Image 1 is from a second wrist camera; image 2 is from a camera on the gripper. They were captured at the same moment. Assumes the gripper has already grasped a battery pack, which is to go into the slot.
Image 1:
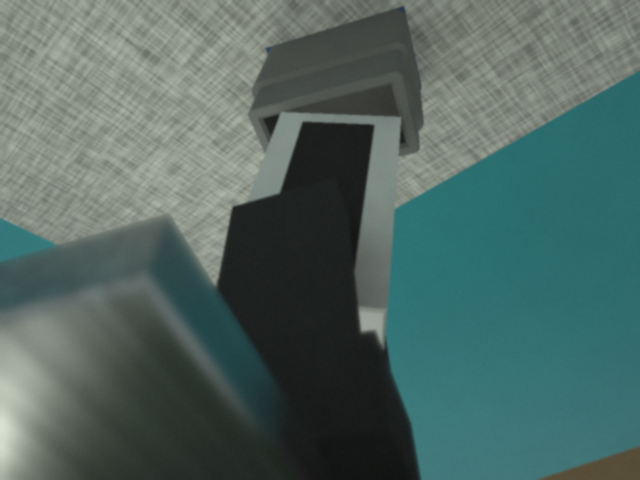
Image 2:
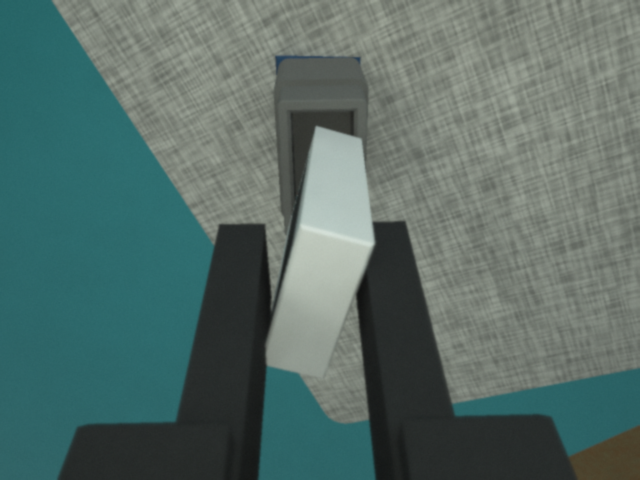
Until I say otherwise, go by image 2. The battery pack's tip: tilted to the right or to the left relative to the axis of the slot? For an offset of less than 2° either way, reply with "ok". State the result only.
right
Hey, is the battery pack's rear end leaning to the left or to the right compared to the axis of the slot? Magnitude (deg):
3.0° left
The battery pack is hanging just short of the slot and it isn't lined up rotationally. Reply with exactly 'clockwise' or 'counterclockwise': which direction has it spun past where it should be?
clockwise
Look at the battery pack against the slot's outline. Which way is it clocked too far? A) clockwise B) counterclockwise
A
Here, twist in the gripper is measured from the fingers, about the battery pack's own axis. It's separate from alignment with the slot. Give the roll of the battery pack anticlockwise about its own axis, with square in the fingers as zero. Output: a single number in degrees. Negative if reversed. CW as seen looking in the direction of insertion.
-15.8
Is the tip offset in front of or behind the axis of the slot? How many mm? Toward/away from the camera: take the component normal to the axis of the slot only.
2.3 mm behind
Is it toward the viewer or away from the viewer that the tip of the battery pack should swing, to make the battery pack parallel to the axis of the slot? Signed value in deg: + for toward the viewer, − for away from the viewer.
4.2
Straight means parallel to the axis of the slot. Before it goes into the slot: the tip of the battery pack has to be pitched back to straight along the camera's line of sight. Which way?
Toward the lens
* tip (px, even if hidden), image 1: [340, 134]
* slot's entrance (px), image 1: [334, 132]
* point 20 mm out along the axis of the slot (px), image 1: [328, 169]
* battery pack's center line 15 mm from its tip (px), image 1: [334, 165]
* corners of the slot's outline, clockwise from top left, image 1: [262, 120], [391, 86], [406, 144], [284, 172]
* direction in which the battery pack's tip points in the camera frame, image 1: [0.15, -0.71, 0.69]
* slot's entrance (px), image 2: [323, 173]
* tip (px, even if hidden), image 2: [323, 183]
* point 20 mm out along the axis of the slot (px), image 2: [325, 202]
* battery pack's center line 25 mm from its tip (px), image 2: [320, 216]
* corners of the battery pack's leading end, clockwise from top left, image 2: [317, 127], [358, 139], [329, 233], [291, 223]
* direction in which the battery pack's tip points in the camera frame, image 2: [0.04, -0.46, 0.88]
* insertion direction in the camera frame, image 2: [-0.02, -0.53, 0.85]
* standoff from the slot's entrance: 2.4 mm
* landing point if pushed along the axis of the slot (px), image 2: [323, 180]
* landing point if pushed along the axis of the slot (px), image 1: [341, 130]
